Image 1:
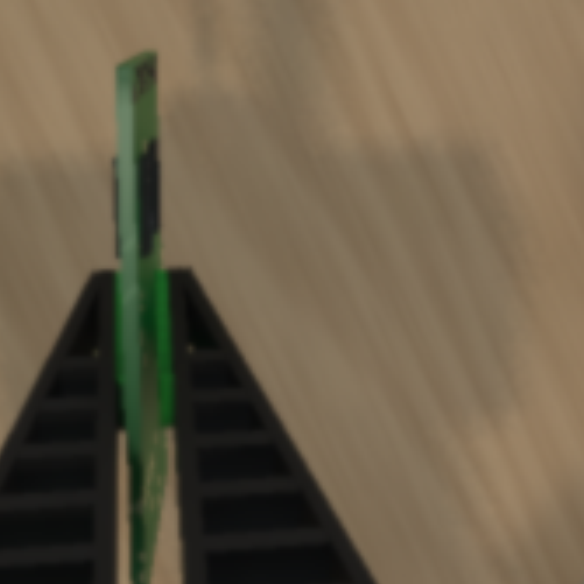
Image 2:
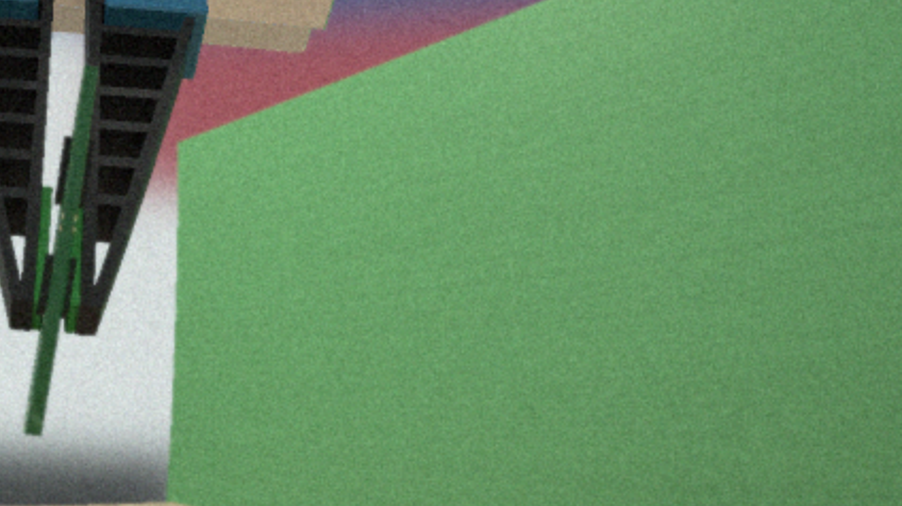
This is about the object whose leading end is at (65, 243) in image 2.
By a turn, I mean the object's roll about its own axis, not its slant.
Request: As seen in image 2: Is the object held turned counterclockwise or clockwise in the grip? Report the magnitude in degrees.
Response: clockwise, 5°

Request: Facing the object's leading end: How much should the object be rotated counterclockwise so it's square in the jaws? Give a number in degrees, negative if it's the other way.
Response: +5

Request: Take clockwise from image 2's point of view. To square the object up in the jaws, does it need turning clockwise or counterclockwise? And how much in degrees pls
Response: counterclockwise, 5°

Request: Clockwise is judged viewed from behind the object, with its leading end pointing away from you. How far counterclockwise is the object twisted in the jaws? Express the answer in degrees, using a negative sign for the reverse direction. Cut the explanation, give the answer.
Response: +5
